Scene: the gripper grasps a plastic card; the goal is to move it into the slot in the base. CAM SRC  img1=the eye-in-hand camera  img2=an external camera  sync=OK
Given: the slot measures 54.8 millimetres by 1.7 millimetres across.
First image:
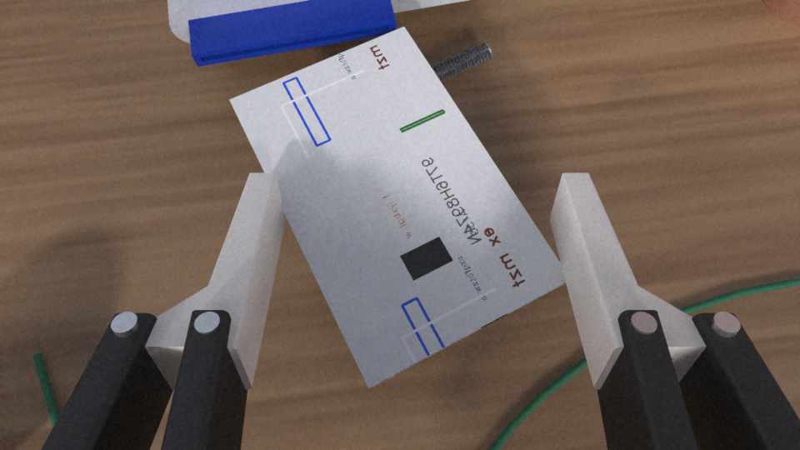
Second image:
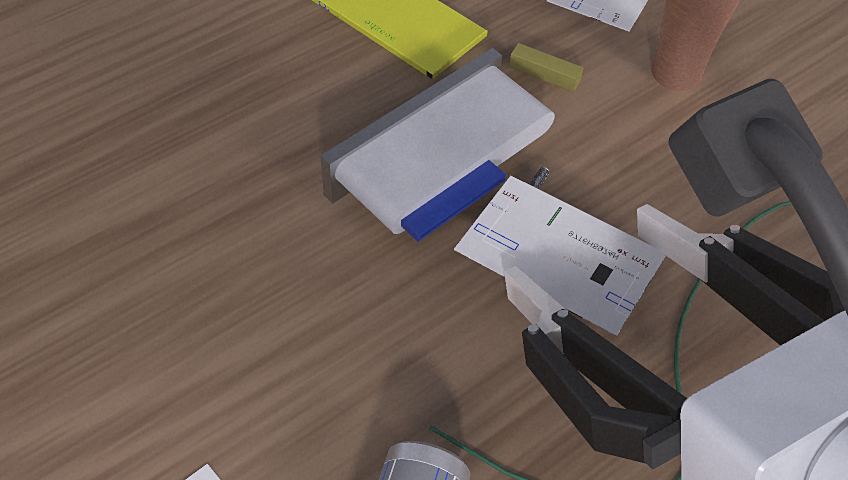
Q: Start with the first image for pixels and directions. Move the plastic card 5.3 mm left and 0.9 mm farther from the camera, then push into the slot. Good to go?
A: Not yet. Swing the plastic card's back end 16° left, pivoting on its tip. Then make that move, and push it straight in.
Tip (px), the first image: (319, 62)
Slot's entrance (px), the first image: (296, 43)
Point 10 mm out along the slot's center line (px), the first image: (301, 71)
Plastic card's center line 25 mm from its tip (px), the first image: (357, 130)
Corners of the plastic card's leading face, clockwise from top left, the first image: (233, 97), (399, 27), (399, 29), (234, 99)
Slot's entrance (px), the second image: (462, 207)
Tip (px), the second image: (482, 211)
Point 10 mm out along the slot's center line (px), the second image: (476, 219)
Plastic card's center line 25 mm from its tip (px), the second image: (527, 234)
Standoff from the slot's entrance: 8.6 mm
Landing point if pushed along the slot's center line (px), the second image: (470, 200)
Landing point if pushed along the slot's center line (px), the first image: (314, 38)
